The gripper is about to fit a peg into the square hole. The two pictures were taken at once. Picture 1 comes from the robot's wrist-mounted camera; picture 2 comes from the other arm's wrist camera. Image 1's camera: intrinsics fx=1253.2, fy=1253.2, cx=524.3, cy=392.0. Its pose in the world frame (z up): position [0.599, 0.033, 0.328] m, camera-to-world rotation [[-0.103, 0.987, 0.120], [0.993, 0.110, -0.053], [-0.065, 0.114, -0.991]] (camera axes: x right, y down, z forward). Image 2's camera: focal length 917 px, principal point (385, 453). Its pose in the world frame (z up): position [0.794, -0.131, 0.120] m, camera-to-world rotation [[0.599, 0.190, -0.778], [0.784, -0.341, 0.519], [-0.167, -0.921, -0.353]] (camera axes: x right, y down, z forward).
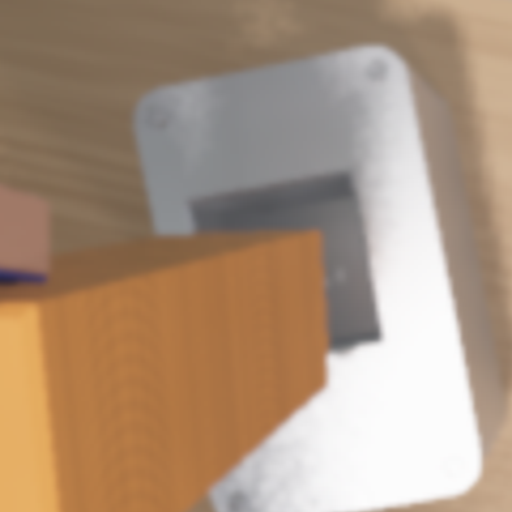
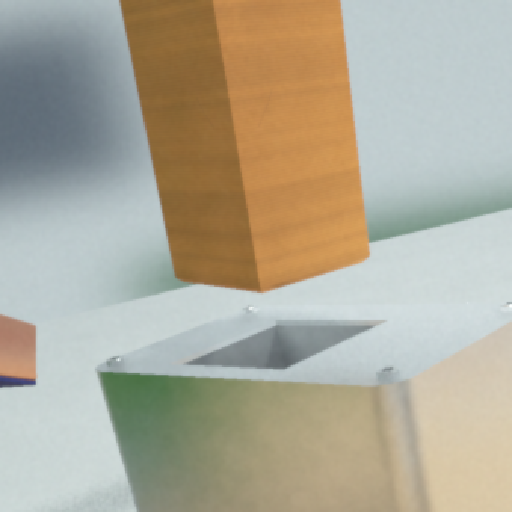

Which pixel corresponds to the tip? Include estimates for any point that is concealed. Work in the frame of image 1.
(250, 309)
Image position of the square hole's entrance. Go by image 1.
(284, 272)
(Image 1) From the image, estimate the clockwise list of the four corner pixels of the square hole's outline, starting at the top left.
(187, 205), (349, 174), (381, 339), (221, 368)
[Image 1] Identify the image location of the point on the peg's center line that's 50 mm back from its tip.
(164, 347)
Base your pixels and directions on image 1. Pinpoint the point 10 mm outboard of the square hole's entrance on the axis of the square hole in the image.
(271, 273)
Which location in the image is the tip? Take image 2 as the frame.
(273, 272)
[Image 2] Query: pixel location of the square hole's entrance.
(279, 341)
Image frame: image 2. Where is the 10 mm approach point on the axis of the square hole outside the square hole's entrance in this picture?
(270, 299)
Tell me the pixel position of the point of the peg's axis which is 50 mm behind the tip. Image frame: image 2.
(232, 17)
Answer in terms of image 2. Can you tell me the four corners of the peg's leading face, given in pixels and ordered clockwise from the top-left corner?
(183, 282), (281, 254), (362, 262), (262, 293)
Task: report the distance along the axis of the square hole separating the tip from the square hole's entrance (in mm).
16.8 mm
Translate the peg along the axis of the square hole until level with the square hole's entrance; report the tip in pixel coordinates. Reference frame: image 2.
(288, 347)
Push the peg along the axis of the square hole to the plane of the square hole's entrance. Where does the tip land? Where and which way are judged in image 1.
(273, 305)
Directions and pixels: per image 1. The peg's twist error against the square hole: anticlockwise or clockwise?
The twist error is clockwise.
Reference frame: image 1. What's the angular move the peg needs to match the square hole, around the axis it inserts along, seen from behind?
8.5 degrees counterclockwise
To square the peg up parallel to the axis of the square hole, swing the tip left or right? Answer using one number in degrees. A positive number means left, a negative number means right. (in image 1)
-0.9
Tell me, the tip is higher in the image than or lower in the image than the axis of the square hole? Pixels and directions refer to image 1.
lower
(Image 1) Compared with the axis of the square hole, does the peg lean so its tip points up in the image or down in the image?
up
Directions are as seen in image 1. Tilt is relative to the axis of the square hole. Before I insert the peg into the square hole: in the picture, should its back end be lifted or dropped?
Lifted
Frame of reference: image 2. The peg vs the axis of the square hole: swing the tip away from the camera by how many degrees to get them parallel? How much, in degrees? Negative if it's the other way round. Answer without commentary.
-2.8
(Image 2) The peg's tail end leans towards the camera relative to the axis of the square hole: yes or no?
yes
